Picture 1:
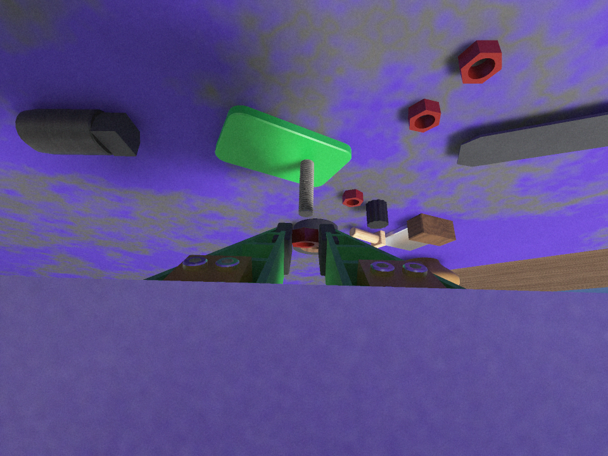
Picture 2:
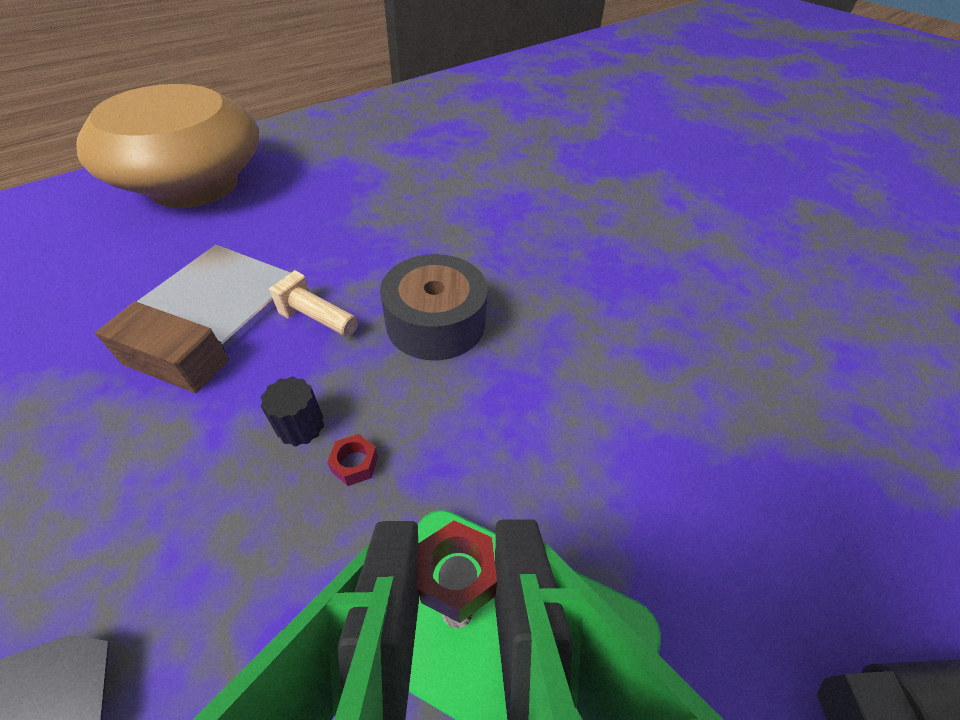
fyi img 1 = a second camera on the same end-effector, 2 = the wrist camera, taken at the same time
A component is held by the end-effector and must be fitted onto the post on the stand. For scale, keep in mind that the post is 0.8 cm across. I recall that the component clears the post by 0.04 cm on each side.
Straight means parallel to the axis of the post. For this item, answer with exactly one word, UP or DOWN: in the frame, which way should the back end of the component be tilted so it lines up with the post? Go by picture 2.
DOWN

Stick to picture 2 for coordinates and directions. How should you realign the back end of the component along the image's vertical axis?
Tilt it down

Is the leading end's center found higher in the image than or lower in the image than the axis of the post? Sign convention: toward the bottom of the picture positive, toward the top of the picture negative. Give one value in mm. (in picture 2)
3

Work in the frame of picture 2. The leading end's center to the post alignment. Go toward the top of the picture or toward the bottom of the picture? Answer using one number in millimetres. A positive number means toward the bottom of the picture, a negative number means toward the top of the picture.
-3
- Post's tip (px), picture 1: (305, 214)
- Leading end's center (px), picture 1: (305, 231)
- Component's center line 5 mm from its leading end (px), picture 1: (305, 241)
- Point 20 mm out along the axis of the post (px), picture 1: (304, 250)
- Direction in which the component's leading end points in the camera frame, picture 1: [-0.01, -0.95, 0.30]
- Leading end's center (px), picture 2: (457, 577)
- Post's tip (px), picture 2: (457, 575)
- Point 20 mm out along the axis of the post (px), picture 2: (458, 541)
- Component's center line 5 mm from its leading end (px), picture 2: (456, 566)
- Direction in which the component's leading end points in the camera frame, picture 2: [0.00, 0.71, 0.71]
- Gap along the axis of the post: 11 mm
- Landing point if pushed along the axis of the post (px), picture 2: (457, 593)
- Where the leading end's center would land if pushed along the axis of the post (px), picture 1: (306, 211)

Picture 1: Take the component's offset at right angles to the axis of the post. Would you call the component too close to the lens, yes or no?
Yes

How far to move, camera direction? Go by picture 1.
3 mm away from the camera.
